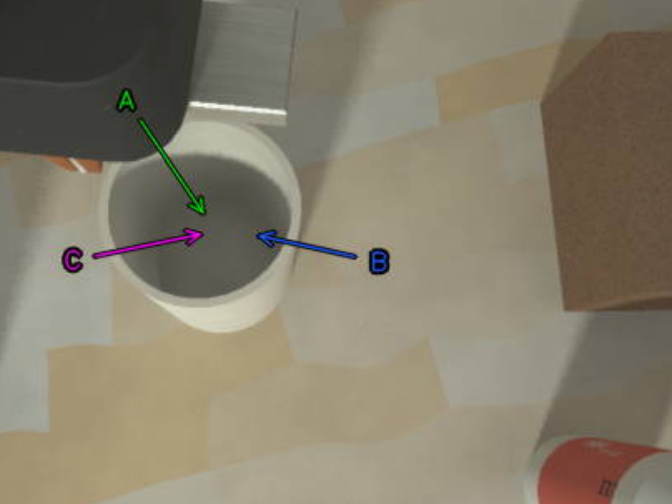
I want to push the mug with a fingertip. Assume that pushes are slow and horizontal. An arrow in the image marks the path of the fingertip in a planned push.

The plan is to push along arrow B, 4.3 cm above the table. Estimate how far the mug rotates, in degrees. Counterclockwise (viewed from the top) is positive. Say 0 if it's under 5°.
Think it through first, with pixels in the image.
The push goes from (354, 256) to (259, 236).
In the image, it goes mostly left.
The center of mass is at (217, 231).
The push's line passes through the center of mass.
Pushing left, through the center of mass, slides it with almost no turn.
Answer: 0
